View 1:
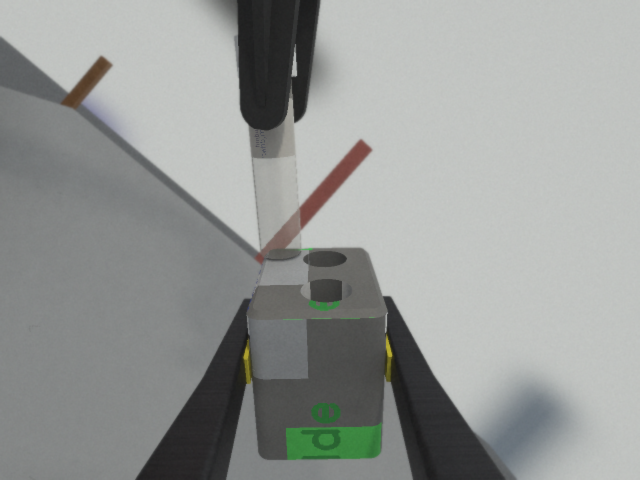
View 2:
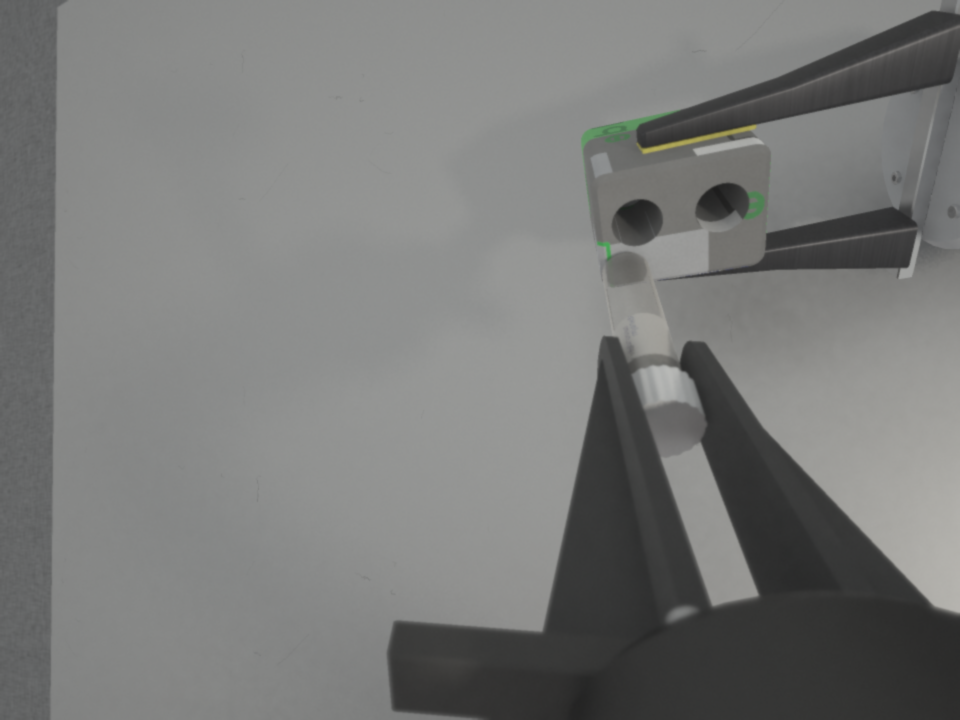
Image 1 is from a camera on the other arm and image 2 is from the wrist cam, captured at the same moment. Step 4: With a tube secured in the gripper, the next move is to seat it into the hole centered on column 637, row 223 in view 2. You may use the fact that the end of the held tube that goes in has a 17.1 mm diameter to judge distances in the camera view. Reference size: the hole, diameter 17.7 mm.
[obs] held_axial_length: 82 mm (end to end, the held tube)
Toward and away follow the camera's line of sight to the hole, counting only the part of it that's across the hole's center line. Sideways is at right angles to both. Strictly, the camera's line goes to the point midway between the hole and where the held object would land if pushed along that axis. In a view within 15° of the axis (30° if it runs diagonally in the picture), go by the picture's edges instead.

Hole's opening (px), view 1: [324, 258]
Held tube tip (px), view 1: [281, 253]
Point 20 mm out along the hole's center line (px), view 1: [324, 210]
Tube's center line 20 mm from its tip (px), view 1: [277, 207]
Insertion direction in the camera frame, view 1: [0.02, 0.95, 0.33]
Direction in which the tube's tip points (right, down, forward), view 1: [0.04, 0.95, 0.32]
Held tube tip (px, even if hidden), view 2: [625, 271]
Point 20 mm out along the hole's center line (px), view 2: [645, 248]
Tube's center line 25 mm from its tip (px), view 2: [634, 308]
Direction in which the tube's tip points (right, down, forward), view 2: [0.08, -0.62, 0.78]
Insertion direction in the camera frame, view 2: [0.08, -0.60, 0.80]
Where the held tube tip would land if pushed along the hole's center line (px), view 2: [625, 270]
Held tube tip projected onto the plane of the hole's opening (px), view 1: [281, 254]

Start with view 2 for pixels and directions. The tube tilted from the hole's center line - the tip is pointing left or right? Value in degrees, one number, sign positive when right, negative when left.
+1

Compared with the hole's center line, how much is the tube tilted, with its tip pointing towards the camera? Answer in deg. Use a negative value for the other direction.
+1

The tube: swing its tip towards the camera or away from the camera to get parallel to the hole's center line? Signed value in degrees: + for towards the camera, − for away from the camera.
-1

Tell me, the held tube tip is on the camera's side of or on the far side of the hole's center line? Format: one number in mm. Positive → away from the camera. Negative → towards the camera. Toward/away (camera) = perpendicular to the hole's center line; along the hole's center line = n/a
+17

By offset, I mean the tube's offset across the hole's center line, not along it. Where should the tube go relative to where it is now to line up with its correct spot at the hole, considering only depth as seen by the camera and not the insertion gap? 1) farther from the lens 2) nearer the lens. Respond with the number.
2

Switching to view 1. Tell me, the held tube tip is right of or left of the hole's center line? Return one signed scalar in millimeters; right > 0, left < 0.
-18
